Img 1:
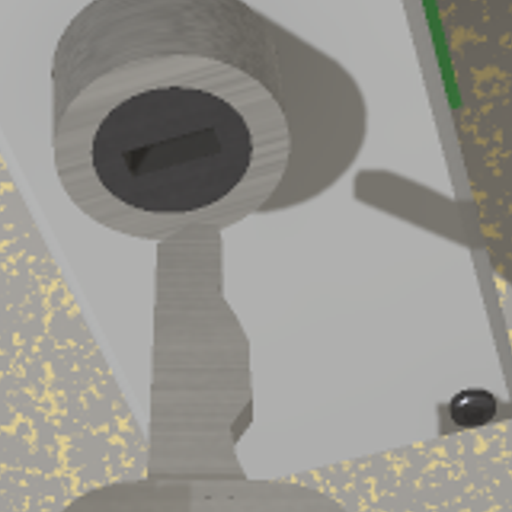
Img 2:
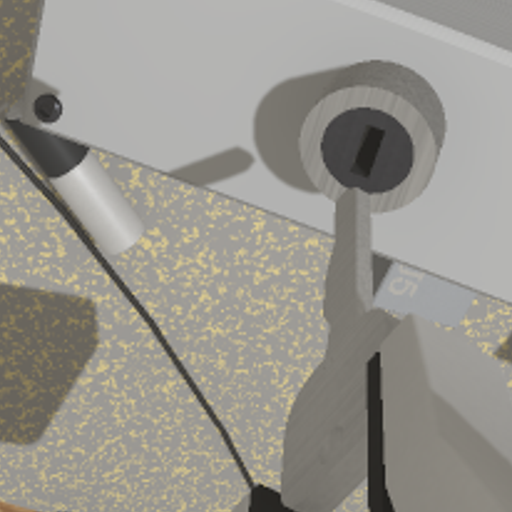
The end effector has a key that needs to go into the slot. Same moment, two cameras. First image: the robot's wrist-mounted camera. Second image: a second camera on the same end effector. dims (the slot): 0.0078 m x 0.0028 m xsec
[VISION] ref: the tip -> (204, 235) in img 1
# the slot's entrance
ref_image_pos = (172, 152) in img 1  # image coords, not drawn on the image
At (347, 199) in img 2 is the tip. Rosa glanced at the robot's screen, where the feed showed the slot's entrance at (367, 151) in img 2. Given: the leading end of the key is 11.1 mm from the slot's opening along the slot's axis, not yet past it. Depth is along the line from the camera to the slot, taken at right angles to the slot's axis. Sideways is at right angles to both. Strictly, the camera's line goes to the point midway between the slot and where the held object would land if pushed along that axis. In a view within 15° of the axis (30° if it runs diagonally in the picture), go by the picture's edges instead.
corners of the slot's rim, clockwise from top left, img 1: (121, 152), (212, 126), (222, 151), (132, 177)
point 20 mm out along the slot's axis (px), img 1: (187, 322)
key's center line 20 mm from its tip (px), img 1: (204, 385)
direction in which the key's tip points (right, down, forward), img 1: [0.00, -0.59, 0.81]
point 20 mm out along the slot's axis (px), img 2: (337, 218)
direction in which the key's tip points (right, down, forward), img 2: [0.00, -0.59, 0.81]
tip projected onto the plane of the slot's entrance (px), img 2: (363, 163)
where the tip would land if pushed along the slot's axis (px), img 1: (194, 144)
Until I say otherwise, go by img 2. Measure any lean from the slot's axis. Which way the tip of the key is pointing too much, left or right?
It points too much to the left.
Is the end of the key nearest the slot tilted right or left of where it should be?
left
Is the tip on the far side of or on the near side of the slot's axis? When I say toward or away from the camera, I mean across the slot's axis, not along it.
far side
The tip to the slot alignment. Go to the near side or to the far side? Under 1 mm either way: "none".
near side
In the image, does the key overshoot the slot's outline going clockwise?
Yes.
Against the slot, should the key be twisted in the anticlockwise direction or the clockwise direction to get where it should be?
anticlockwise
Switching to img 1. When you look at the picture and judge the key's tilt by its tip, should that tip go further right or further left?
The tip should go further left.
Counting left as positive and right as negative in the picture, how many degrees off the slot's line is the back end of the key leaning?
3°
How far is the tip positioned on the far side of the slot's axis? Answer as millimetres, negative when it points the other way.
-1
